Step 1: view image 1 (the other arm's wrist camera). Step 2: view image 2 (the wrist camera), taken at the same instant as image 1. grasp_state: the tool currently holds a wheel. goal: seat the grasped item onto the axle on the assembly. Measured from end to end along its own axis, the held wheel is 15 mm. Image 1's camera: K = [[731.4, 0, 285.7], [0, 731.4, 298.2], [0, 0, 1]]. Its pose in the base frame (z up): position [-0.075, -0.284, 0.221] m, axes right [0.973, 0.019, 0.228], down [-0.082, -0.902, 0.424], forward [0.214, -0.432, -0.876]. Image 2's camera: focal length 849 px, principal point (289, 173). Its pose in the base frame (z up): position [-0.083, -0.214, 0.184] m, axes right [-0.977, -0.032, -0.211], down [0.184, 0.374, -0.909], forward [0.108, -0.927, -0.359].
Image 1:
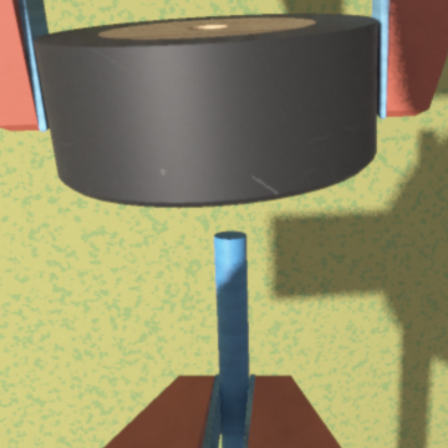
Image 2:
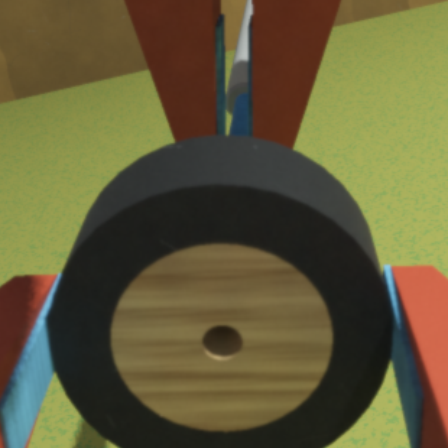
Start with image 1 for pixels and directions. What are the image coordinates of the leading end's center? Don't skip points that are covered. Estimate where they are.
(219, 161)
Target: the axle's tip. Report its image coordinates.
(230, 235)
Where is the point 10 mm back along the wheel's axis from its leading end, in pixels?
(212, 74)
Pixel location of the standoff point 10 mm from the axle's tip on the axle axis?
(228, 153)
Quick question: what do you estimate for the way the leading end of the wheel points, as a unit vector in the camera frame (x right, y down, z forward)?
[0.05, 0.91, 0.42]
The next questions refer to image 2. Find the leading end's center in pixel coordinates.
(227, 273)
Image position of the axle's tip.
(224, 235)
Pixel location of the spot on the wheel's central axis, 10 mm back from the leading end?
(224, 317)
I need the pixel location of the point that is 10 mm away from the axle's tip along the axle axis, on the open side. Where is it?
(218, 277)
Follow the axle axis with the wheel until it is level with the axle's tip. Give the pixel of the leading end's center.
(232, 235)
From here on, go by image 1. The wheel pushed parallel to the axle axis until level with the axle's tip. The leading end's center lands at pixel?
(222, 235)
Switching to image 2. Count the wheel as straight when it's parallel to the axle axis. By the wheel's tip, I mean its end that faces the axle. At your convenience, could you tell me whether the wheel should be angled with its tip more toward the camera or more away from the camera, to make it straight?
Toward
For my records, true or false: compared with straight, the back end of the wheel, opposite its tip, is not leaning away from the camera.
True
